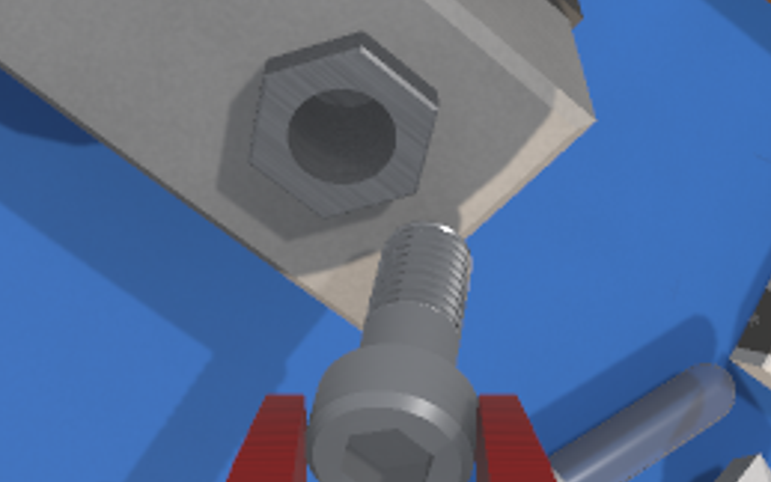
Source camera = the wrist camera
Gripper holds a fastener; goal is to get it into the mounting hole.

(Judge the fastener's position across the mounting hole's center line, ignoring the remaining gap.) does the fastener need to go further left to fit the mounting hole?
yes
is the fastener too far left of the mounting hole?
no
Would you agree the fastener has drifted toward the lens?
No
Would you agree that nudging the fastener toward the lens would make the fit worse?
No
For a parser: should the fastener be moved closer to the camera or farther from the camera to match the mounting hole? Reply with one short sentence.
It should be moved closer to the camera.
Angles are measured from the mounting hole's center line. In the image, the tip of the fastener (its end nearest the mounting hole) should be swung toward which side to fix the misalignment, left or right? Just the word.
left
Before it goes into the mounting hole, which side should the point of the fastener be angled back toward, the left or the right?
It should be angled back toward the left.
